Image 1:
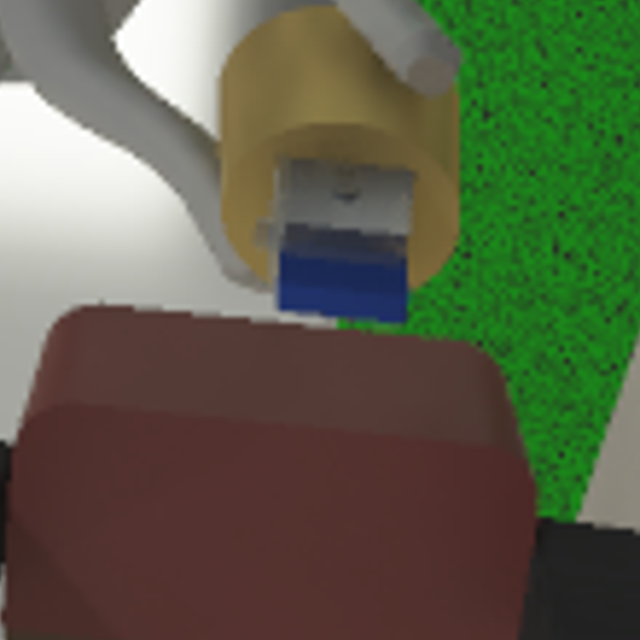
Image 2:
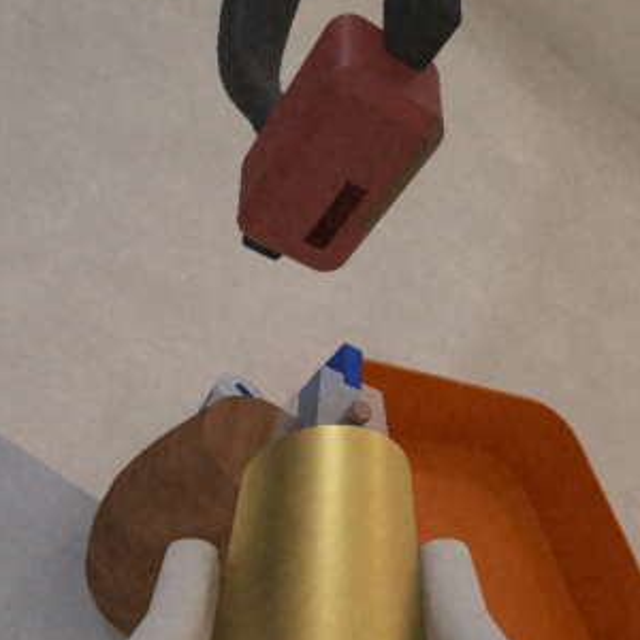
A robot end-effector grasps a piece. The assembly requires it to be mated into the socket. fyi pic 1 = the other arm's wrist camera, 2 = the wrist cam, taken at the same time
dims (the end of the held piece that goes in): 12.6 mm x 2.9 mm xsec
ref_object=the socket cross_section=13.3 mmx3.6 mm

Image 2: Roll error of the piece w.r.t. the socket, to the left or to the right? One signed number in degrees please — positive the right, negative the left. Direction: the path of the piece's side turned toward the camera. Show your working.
Across its leading end, its midline runs from [322, 366] to [337, 374]
Matched to the socket, that would run from [322, 366] to [338, 374]
So it's rolled about 0°
So: 0
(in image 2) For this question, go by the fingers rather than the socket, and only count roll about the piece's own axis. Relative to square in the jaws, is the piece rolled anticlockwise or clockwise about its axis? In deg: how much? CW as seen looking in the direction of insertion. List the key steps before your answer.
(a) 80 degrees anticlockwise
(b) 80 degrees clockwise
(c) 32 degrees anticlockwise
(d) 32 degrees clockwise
Across its leading end, its midline runs from [322, 366] to [337, 374]
Square in the fingers, that would run from [320, 370] to [339, 370]
So it's rolled about 32° clockwise
So: d
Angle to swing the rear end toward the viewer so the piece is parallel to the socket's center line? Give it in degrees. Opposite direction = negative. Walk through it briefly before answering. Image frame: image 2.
Leading end at [330, 370]
30 mm back along its center line: [321, 544]
If it were straight, that would be at [328, 541]
The difference has a component of 2.6 px away from the viewer
At about 4.3 px/mm, that's 2.6 / 4.3 = 0.6 mm
Its rear end leans asin(0.6 / 30) = 1° that way, so its leading end points toward the viewer
So: +1
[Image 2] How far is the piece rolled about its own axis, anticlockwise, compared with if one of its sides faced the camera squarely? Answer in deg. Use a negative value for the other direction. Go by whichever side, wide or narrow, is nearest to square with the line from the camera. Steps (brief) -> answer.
Across its leading end, its midline runs from [322, 366] to [337, 374]
Square to the camera, that would run from [320, 369] to [339, 370]
So it's rolled about 30° clockwise
So: -30
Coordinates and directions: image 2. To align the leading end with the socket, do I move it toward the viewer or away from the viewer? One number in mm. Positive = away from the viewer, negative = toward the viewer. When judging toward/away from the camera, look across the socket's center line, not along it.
-3.2
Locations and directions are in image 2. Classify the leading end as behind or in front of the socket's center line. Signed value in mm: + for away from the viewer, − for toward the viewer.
+3.2
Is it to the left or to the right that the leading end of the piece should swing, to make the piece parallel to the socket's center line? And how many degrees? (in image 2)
Left, 2 degrees
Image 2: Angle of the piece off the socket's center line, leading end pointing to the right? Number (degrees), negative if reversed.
+2
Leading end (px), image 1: [342, 304]
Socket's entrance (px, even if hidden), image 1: [322, 467]
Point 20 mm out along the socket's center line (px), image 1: [315, 338]
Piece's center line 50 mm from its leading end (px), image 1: [337, 117]
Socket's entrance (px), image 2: [335, 218]
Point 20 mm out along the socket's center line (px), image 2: [334, 307]
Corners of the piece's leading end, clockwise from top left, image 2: [344, 342], [360, 350], [316, 396], [300, 389]
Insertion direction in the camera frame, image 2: [0.01, -0.85, 0.53]
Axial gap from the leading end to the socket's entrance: 29.5 mm
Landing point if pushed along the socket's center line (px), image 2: [331, 235]
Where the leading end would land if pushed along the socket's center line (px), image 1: [360, 486]
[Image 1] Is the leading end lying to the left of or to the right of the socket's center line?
Right
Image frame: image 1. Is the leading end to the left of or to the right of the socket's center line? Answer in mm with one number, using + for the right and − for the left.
+2.8
